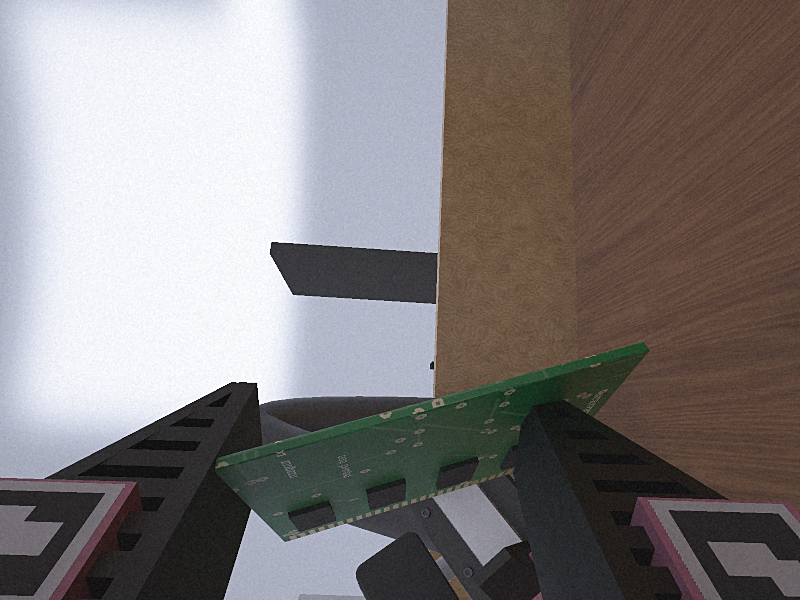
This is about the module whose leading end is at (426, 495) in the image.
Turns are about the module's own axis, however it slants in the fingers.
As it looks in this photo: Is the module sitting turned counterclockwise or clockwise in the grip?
Counterclockwise

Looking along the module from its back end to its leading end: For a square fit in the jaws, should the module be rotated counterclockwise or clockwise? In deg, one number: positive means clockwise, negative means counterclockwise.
18

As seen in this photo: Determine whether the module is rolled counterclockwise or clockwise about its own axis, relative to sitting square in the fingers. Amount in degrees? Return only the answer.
Counterclockwise, 18°

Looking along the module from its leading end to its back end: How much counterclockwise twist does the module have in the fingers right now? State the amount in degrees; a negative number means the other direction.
-18
